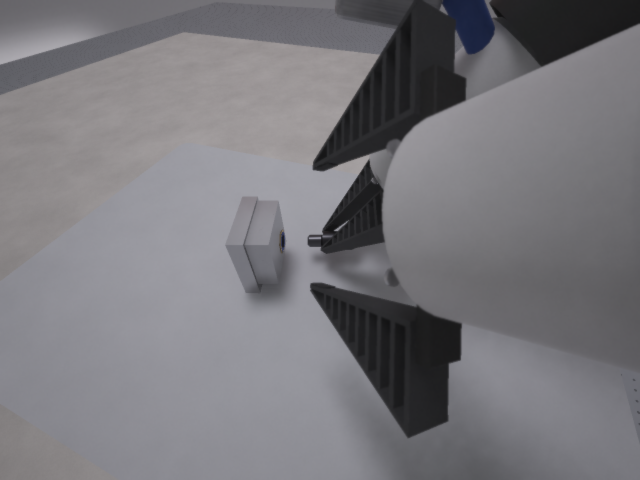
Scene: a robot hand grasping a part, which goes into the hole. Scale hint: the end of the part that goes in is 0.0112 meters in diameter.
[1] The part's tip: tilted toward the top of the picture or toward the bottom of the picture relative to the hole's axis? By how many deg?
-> 1 degree down

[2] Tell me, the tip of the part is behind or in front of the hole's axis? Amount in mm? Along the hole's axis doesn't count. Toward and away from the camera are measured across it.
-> Can't tell exactly from this view: probably between 4.0 mm in front and 14.0 mm behind. I'd look again from closer, or from another side.

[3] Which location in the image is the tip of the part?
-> (307, 241)

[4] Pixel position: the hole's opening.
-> (283, 241)

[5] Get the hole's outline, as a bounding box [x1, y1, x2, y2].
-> [281, 234, 284, 248]

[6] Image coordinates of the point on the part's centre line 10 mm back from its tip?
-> (319, 240)

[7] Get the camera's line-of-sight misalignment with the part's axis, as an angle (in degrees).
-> 81

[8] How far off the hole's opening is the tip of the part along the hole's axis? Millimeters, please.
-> 20.4 mm

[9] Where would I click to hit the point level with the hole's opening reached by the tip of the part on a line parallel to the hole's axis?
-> (285, 240)

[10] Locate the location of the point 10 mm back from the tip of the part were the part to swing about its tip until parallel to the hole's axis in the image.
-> (319, 241)
